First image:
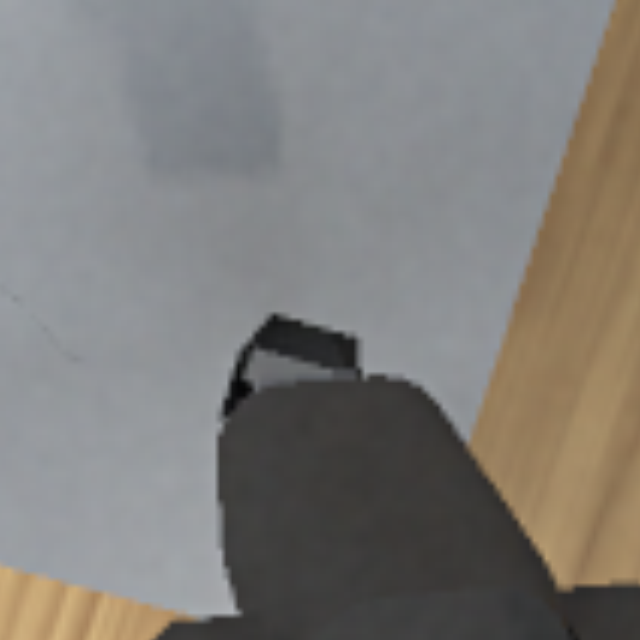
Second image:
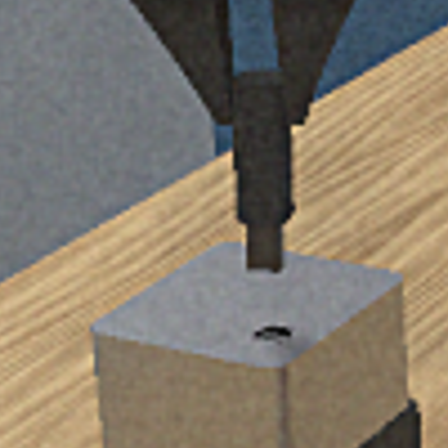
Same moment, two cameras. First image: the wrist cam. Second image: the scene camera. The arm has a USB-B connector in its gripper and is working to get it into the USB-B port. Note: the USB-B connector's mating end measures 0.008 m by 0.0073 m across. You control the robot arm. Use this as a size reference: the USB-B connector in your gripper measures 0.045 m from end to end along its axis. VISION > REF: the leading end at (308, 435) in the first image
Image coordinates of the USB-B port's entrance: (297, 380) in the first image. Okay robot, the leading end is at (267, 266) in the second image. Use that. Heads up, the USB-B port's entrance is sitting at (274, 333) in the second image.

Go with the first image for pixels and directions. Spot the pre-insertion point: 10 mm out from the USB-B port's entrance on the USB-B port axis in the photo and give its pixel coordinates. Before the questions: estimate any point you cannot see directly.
(313, 425)

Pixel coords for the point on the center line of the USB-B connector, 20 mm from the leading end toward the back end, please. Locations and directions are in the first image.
(356, 539)

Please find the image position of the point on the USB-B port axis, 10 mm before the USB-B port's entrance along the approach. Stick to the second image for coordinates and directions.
(271, 294)

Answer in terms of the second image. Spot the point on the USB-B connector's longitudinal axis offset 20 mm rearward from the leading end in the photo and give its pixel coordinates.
(264, 184)

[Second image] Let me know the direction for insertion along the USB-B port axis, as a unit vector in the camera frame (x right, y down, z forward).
[0.05, 0.91, 0.42]

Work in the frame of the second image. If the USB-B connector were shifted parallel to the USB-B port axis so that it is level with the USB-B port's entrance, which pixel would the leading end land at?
(271, 331)

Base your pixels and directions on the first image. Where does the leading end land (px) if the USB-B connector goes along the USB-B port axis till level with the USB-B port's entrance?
(283, 361)

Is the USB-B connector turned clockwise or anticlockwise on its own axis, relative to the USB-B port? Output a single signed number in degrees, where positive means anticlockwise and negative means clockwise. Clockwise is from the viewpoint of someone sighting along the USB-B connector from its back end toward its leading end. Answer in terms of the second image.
20

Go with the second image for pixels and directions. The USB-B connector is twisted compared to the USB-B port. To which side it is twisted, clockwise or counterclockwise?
Counterclockwise

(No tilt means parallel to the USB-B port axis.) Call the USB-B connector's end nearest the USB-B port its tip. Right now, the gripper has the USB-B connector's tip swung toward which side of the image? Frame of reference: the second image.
Left

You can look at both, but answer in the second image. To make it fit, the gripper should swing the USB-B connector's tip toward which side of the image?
Right

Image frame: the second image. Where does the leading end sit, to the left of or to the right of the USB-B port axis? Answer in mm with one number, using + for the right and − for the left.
-0.5

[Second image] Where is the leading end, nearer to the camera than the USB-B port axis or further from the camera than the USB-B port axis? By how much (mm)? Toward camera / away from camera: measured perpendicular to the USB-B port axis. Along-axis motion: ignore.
1.5 mm further

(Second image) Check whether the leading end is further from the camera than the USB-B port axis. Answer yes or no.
yes
